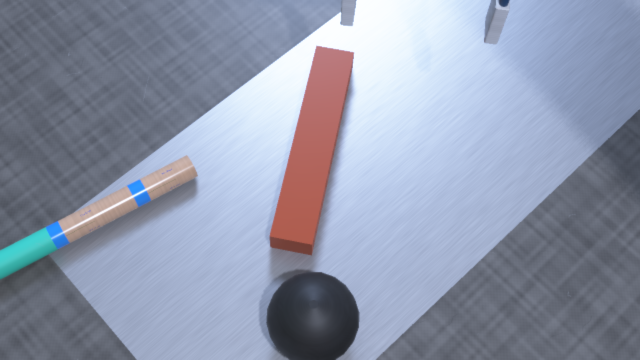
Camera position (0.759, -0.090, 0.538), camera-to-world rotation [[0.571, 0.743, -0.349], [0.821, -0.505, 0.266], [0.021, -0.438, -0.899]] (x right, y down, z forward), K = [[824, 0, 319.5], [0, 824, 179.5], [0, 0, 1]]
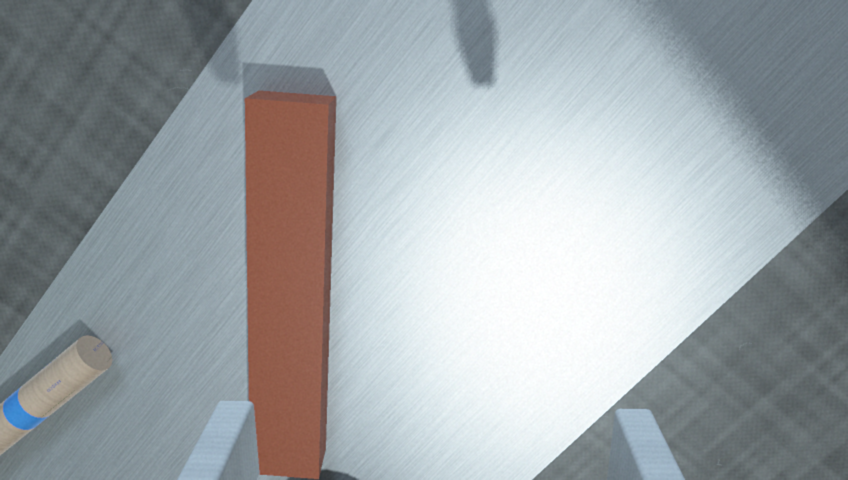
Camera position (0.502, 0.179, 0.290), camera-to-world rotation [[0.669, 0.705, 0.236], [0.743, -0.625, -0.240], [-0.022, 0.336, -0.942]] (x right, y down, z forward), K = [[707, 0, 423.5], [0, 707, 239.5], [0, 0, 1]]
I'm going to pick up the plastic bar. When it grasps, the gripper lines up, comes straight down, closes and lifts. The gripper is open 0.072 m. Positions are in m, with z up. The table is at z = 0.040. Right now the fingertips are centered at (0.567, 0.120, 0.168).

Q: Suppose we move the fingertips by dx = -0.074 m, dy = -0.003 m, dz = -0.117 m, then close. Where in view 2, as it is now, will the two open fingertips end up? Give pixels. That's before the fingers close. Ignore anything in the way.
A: (176, 94) and (390, 97)

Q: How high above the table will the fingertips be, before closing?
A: 0.011 m

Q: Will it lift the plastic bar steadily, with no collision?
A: Yes
